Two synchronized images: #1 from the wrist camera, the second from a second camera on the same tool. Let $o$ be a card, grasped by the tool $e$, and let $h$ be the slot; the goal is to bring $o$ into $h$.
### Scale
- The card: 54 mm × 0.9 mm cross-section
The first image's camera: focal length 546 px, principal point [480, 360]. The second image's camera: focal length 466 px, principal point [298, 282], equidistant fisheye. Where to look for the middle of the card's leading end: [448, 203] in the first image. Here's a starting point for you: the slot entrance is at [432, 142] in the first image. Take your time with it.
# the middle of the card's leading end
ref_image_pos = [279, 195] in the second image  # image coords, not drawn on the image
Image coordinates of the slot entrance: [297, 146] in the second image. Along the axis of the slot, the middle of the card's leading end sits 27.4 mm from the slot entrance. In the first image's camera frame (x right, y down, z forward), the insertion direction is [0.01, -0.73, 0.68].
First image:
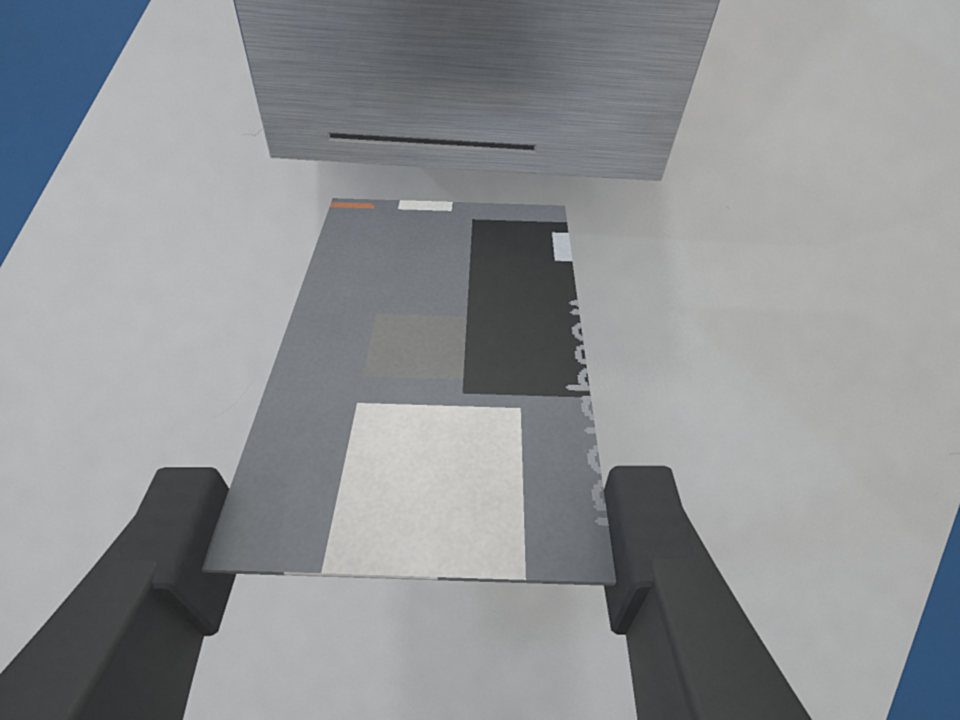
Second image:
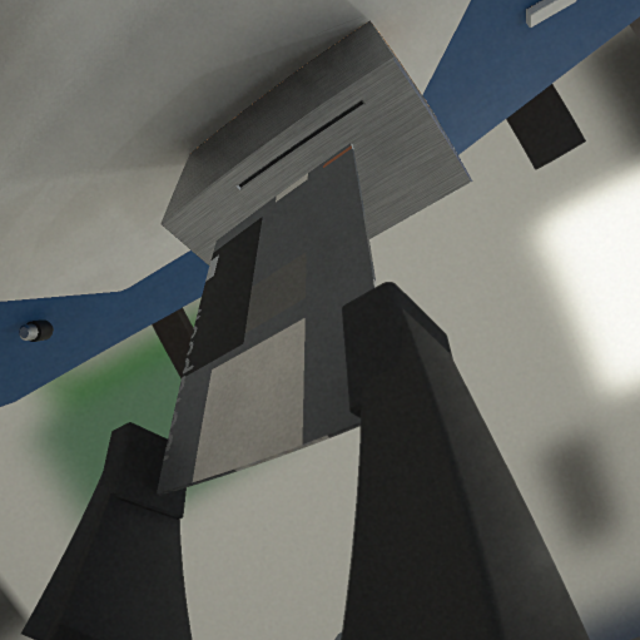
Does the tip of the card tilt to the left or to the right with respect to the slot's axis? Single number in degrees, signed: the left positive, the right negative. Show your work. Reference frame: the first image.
Tip at [448, 203]
50 mm back along its center line: [431, 367]
If it were straight, that would be at [434, 360]
The difference has a component of 2.1 px to the left
At about 5.83 px/mm, that's 2.1 / 5.83 = 0.4 mm
Its back end leans asin(0.4 / 50) = 0° that way
Answer: 0
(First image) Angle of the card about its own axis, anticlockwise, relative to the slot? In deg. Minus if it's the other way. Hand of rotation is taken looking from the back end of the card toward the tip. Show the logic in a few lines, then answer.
Across its tip, its midline runs from [339, 199] to [558, 206]
Matched to the slot, that would run from [338, 196] to [558, 209]
So it's rolled about 2° anticlockwise
Answer: +2
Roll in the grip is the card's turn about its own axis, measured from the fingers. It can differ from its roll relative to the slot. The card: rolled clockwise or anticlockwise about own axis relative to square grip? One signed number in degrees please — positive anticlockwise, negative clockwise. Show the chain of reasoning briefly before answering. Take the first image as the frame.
Across its tip, its midline runs from [339, 199] to [558, 206]
Square in the fingers, that would run from [339, 201] to [559, 204]
So it's rolled about 1° clockwise
Answer: -1
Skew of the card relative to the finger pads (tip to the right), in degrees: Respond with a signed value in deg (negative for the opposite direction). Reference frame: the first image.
+1
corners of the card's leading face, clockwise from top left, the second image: [219, 238], [347, 145], [349, 147], [221, 239]
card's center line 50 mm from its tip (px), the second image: [266, 313]
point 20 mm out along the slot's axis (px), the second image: [296, 175]
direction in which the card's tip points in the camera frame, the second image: [0.02, -0.66, 0.75]
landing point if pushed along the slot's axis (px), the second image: [283, 153]
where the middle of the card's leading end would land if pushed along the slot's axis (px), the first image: [453, 147]
